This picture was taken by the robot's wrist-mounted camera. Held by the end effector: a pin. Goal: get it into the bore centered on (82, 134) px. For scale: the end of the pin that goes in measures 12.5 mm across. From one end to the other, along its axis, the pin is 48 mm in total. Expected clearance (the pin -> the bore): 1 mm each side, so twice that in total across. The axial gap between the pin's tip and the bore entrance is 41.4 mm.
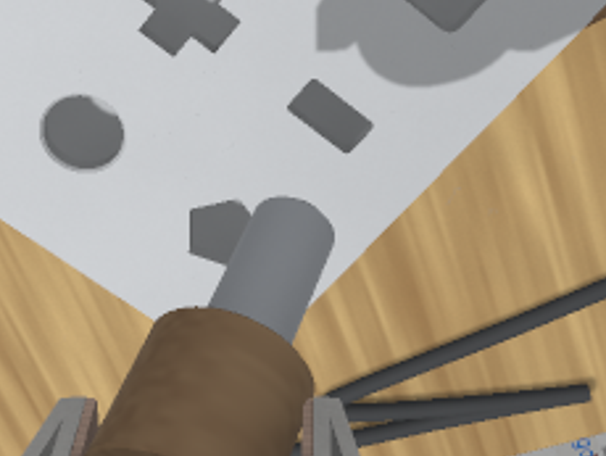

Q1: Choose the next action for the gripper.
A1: Tilt the pin's back end 13° right and 23° toward the camera, pivoting on its tip. Shift the pin 36 mm left and 15 mm away from the camera. Then guide it straight in.
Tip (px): x=297, y=220
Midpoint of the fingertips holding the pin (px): x=201, y=420
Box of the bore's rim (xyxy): [42, 96, 123, 170]
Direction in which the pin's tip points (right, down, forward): [0.31, -0.69, 0.66]
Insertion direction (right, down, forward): [0.00, -0.46, 0.89]
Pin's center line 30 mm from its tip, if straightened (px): x=293, y=338
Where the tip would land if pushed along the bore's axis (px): x=301, y=107
